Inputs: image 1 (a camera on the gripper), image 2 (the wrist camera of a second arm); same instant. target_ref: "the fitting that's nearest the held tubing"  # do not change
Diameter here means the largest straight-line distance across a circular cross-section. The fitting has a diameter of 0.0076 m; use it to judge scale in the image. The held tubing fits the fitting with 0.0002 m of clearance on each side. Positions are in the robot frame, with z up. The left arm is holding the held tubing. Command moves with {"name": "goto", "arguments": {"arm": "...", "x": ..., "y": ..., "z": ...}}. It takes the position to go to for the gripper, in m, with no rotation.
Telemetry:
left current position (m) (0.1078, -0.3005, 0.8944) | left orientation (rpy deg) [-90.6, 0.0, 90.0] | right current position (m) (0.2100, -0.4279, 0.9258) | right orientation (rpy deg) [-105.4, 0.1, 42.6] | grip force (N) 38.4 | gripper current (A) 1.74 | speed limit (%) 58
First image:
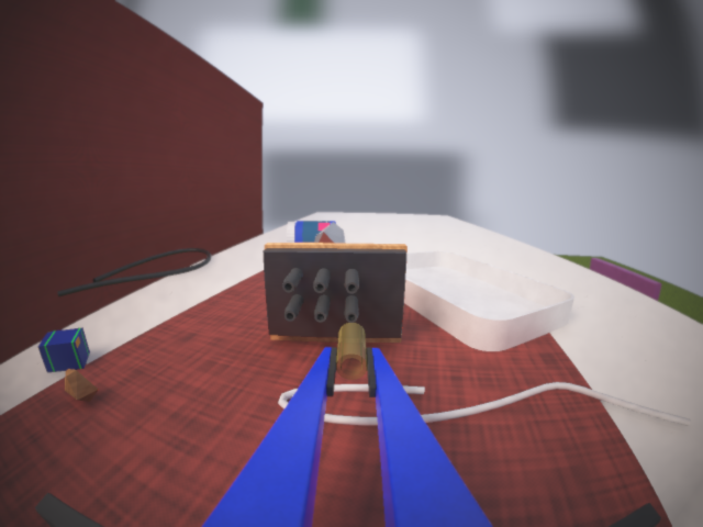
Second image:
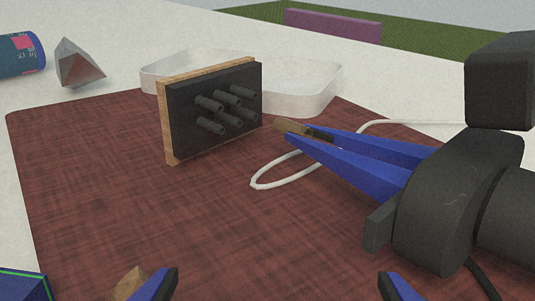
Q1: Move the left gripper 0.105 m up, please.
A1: {"name": "goto", "arguments": {"arm": "left", "x": 0.1078, "y": -0.3005, "z": 0.9994}}
